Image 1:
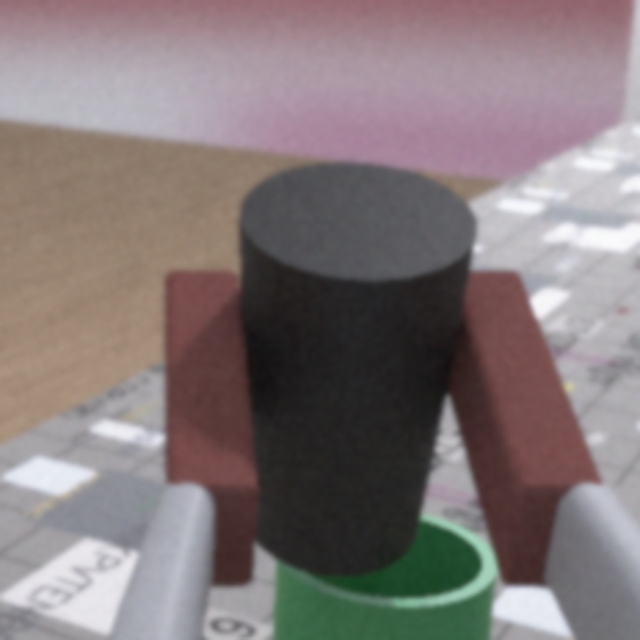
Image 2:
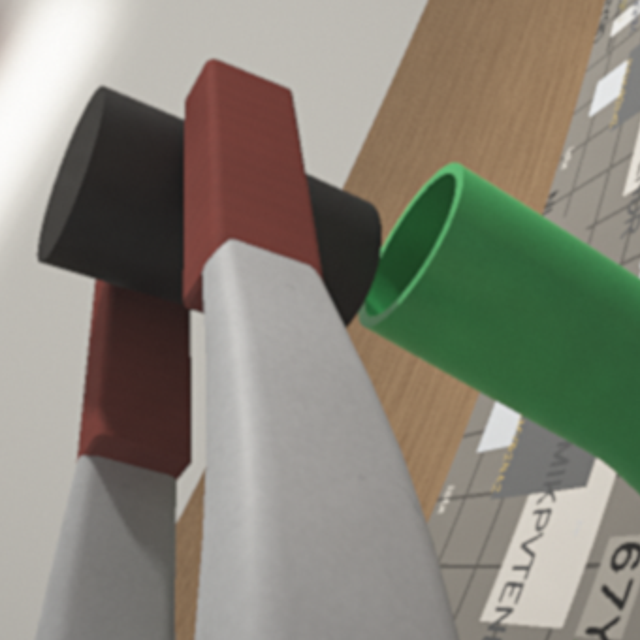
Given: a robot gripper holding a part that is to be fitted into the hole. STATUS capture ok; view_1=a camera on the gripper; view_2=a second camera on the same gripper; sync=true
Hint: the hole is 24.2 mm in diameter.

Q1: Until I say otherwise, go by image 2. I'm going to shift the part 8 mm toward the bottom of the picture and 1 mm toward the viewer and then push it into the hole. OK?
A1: Not yet. That move goes the wrong way. Tilt the part's back end 10 degrees toward the top of the picture and 14 degrees away from the viewer, pivoting on its leading end. Shift the part 8 mm toward the top of the picture and 1 mm toward the viewer. Then slide it straight in.
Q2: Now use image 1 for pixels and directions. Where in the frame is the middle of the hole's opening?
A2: [385, 553]
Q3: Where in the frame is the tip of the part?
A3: [331, 516]
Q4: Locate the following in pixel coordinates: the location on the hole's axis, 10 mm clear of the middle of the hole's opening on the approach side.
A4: [390, 480]
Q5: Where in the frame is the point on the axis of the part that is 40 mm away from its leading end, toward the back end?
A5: [355, 236]
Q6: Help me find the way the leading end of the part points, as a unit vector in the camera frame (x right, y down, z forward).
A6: [0.00, 0.84, 0.55]
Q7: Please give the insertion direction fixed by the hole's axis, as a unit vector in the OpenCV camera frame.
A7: [-0.02, 0.96, 0.28]
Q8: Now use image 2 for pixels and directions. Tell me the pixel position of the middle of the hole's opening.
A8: [409, 244]
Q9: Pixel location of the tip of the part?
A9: [342, 269]
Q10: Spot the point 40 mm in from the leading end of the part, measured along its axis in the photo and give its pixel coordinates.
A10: [86, 179]
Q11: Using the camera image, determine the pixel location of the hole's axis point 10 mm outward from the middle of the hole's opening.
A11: [352, 210]
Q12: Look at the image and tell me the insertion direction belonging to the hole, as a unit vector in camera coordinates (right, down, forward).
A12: [0.86, 0.50, 0.01]
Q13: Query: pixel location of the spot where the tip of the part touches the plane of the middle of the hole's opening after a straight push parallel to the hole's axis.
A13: [379, 291]
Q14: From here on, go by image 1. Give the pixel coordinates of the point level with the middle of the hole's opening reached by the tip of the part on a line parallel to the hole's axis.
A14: [328, 564]
